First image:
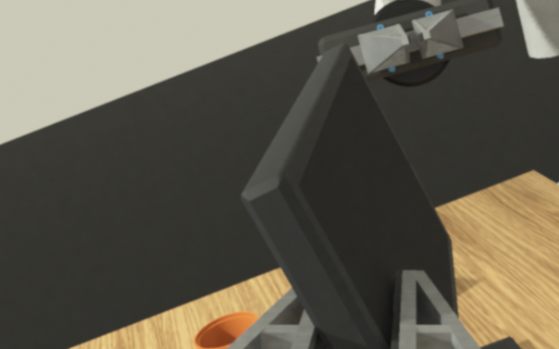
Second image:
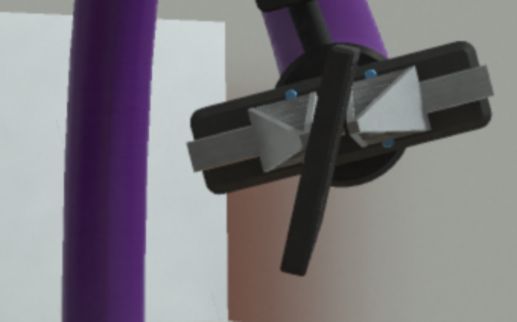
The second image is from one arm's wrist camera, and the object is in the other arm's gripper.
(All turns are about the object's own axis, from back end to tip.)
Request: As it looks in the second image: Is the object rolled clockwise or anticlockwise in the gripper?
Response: clockwise

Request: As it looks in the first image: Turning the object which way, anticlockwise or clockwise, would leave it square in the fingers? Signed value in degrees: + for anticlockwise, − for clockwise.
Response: -27

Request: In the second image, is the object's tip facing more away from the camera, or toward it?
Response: toward

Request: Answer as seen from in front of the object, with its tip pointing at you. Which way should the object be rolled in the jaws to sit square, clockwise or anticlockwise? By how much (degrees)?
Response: anticlockwise, 27°
